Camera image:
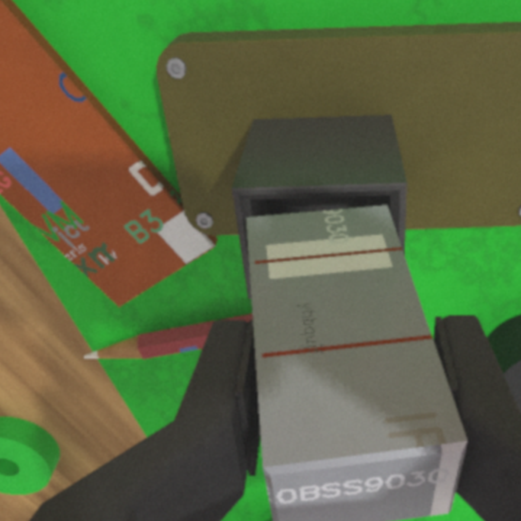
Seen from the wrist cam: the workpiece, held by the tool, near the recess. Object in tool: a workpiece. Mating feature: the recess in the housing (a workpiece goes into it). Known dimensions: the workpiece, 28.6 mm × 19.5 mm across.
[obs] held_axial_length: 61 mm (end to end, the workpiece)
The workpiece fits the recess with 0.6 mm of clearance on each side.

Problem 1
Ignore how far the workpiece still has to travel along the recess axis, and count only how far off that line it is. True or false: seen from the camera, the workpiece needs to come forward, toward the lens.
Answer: False
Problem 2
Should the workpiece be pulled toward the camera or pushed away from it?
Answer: pushed
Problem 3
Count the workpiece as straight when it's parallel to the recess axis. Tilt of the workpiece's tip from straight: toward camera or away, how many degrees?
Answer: Toward, 8°
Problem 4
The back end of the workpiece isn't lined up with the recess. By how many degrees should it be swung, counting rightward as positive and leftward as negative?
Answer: -8°
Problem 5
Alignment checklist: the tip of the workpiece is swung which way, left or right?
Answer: left
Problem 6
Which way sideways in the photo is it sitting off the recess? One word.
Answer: left
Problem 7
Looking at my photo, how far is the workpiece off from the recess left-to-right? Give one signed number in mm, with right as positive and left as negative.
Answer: -0.8 mm
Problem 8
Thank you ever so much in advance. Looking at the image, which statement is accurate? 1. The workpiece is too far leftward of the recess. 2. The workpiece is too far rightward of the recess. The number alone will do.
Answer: 1
